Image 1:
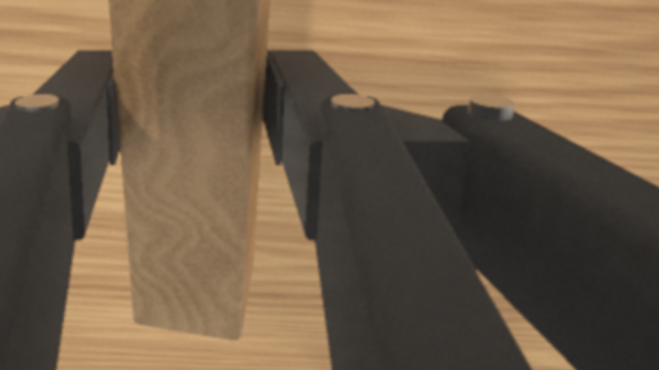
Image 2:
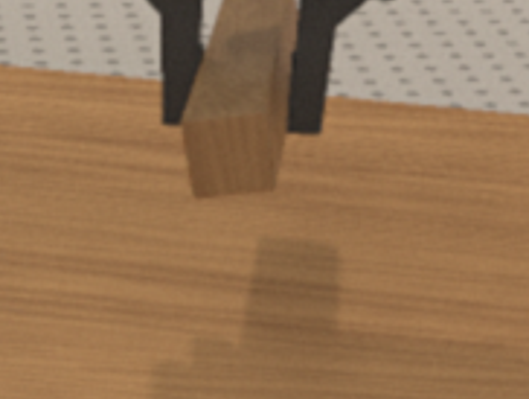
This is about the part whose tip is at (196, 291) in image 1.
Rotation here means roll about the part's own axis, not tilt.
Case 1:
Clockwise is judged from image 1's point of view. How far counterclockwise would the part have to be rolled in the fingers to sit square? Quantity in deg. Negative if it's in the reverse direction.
11
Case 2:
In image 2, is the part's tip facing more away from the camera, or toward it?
Toward
